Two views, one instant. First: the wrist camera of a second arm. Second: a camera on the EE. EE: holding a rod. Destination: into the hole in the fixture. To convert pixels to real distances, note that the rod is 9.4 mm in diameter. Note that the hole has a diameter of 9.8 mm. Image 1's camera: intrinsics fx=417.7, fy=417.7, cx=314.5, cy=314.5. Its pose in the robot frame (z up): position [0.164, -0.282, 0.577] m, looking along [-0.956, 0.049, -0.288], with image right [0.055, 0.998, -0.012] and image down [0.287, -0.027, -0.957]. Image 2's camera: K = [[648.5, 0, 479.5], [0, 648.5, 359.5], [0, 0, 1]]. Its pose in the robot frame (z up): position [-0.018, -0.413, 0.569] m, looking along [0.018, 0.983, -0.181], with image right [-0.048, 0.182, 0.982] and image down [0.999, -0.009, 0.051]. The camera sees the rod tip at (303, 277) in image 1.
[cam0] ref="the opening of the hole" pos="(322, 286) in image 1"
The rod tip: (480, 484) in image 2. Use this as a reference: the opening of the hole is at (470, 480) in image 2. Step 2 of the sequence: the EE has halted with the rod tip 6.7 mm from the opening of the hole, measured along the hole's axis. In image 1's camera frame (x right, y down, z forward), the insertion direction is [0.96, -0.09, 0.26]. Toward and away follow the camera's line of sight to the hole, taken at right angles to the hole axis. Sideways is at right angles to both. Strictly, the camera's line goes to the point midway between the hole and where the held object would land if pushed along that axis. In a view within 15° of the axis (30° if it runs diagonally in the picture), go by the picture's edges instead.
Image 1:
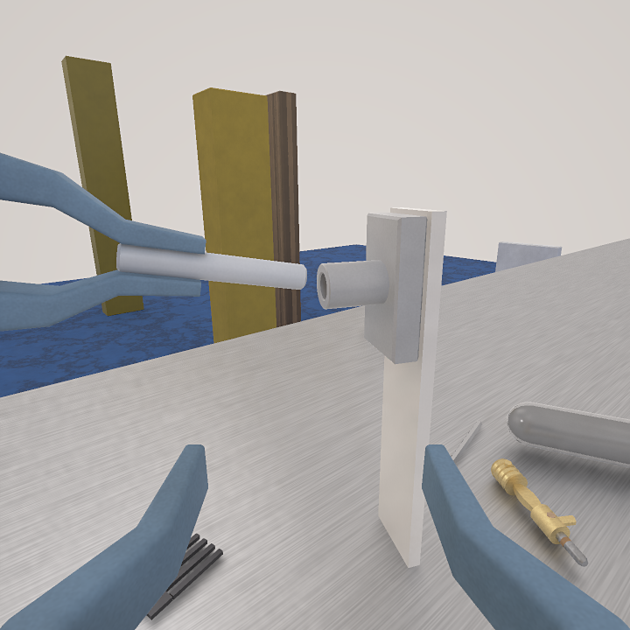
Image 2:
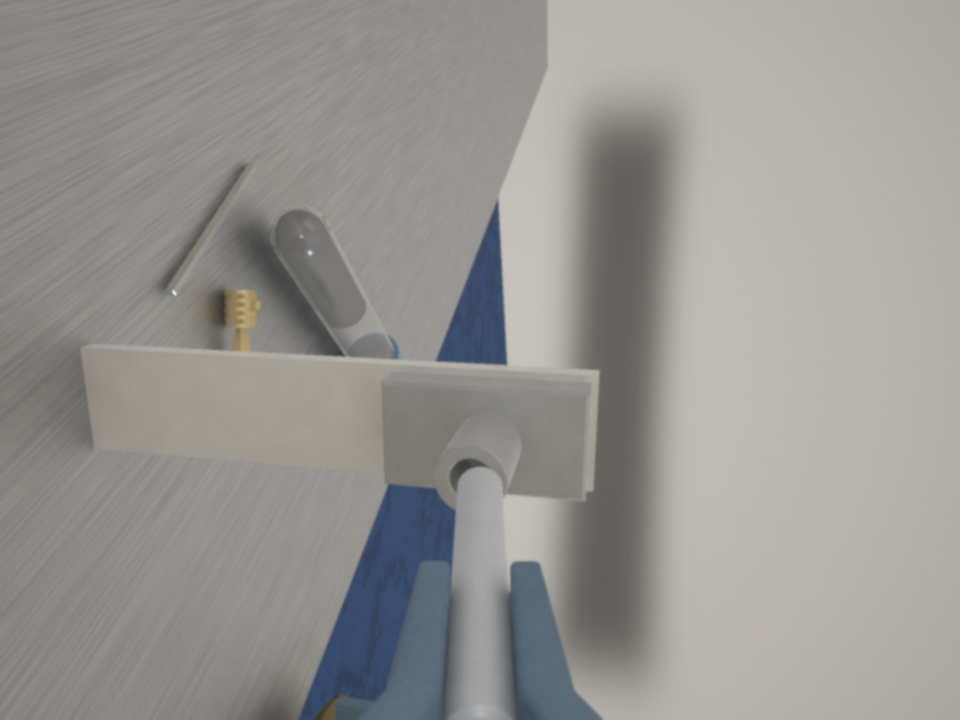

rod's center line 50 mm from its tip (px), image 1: (160, 261)
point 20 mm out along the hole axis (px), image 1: (269, 290)
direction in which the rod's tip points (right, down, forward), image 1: [0.92, 0.07, 0.38]
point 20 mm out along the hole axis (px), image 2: (449, 522)
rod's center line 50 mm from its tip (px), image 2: (480, 661)
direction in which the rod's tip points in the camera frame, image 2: [0.00, -0.31, 0.95]
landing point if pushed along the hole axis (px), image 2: (485, 472)
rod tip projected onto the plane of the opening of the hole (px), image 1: (320, 276)
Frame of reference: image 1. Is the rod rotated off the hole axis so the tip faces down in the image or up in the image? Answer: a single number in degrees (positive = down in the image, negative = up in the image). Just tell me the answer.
+10
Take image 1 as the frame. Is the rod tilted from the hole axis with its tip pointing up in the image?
no
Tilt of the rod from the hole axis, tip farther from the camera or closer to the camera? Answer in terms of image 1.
farther
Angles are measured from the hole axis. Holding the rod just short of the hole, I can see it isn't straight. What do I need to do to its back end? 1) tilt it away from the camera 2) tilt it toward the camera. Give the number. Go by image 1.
1
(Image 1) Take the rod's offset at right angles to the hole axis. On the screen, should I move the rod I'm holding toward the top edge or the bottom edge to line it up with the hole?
bottom
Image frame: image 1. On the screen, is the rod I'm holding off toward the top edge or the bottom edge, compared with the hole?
top
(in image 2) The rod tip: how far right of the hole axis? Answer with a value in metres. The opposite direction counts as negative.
+0.002
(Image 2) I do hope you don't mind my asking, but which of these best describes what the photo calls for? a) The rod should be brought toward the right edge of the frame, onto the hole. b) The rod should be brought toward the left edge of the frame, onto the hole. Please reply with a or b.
b
